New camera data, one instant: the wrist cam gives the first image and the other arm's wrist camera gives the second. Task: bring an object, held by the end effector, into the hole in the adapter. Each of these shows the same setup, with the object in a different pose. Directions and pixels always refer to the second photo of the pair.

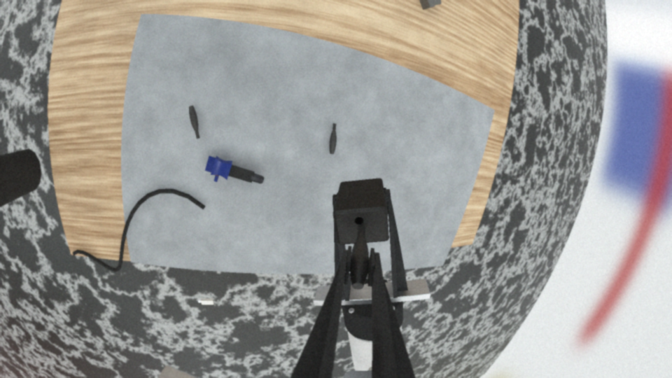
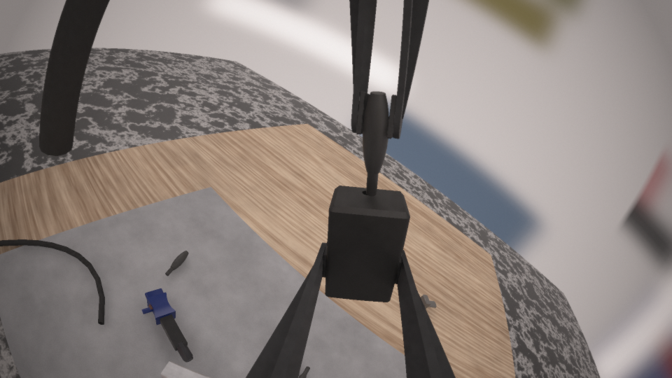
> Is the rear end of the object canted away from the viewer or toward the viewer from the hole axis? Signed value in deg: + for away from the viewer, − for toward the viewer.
-10

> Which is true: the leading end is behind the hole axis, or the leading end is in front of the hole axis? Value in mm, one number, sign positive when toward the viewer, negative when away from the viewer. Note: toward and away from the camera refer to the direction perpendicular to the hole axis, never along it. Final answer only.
3.9

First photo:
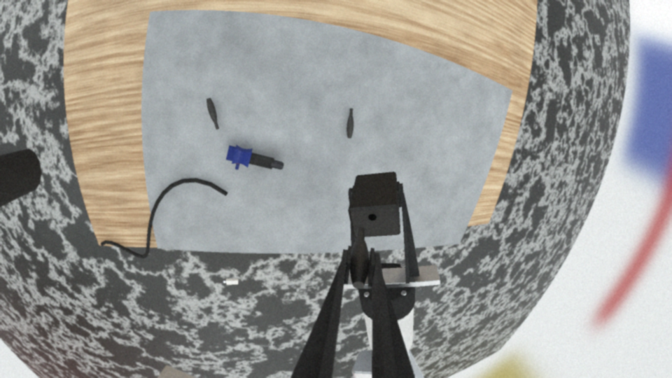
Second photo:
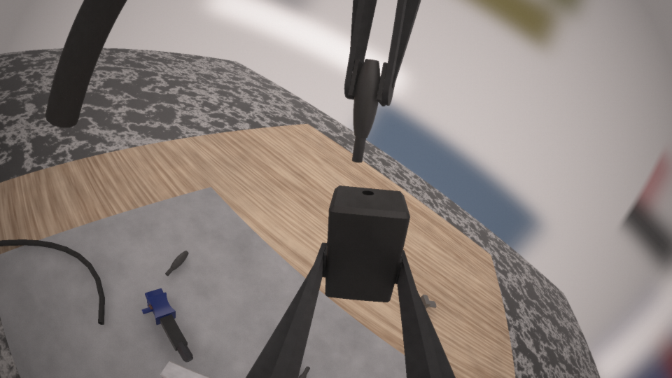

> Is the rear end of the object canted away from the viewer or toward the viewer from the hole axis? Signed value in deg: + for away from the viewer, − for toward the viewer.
-1

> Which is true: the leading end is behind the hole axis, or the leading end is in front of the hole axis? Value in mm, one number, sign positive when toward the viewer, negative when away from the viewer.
-1.1

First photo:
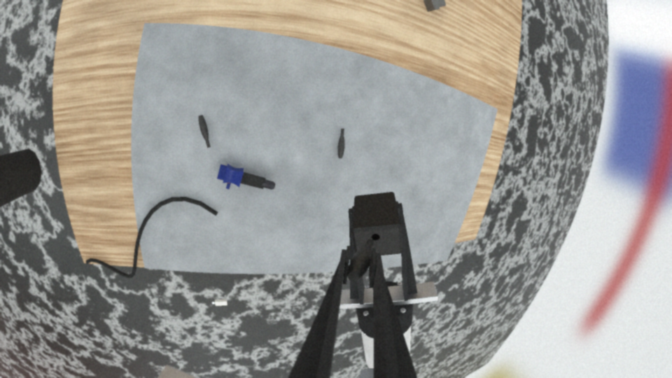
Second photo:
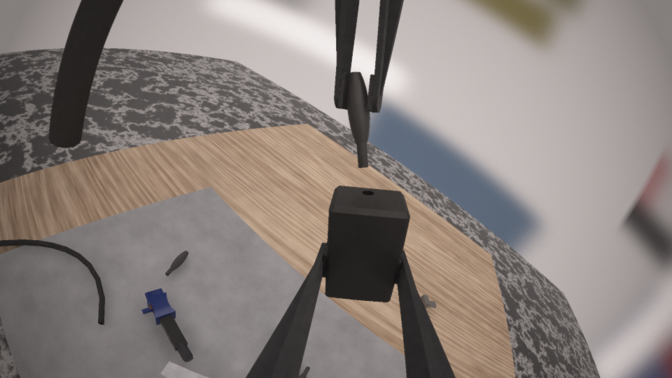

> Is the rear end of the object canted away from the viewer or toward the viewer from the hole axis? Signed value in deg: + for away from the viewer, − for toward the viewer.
15

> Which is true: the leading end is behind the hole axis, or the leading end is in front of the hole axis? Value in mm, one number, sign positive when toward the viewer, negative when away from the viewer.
-3.9

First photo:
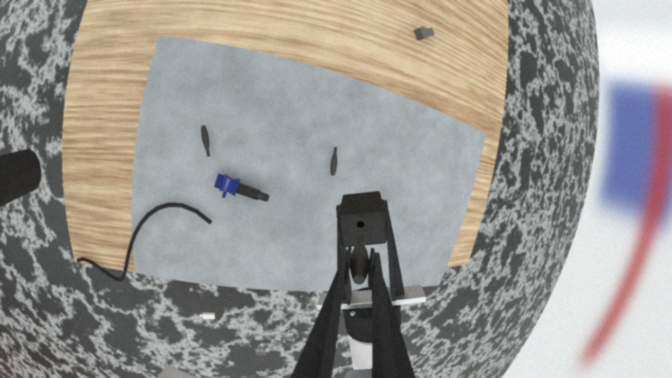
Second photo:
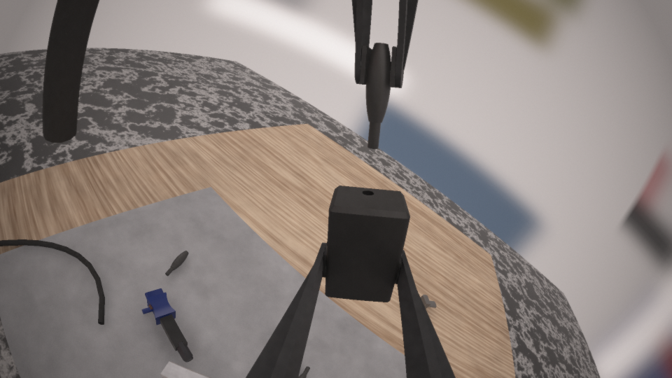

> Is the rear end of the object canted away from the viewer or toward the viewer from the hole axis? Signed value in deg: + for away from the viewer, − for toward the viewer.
0

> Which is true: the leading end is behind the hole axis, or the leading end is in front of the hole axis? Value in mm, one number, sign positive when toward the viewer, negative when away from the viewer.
0.0

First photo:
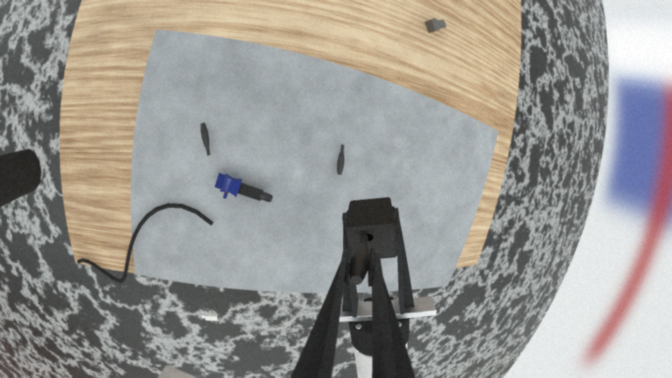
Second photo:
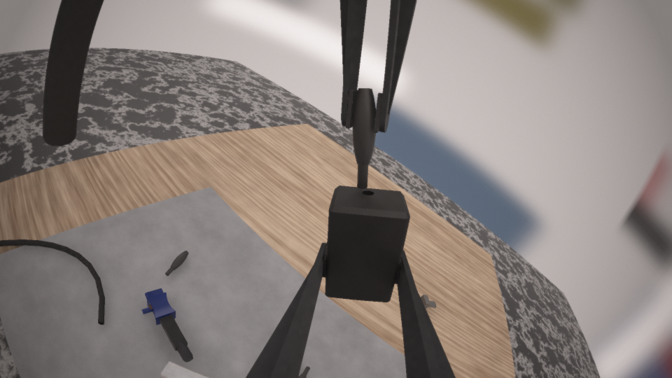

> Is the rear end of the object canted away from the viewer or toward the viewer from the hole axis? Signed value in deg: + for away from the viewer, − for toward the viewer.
1

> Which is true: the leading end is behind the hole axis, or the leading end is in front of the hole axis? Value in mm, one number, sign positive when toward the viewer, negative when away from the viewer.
-1.2

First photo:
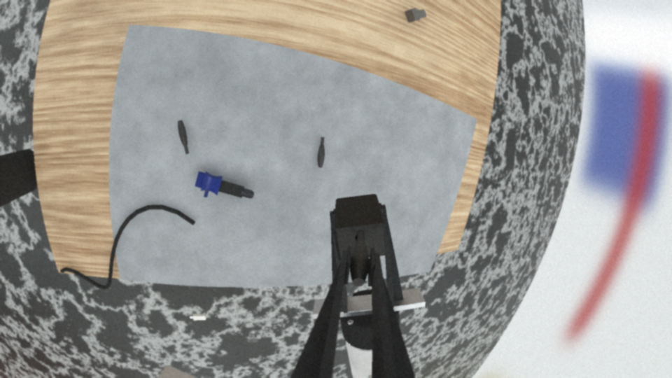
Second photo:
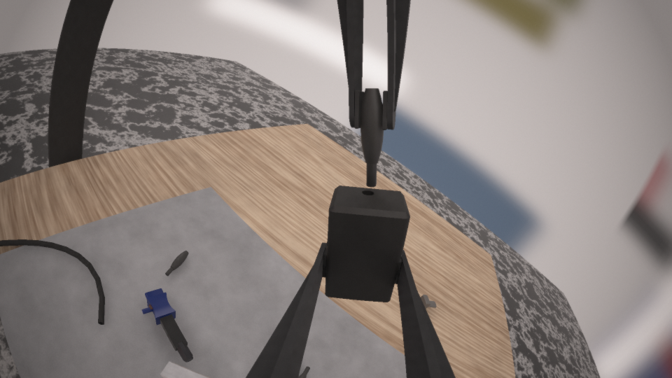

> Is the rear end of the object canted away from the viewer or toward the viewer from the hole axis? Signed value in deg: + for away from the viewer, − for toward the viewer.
-1

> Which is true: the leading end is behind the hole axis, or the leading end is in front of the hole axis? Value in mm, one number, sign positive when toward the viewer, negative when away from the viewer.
-3.8
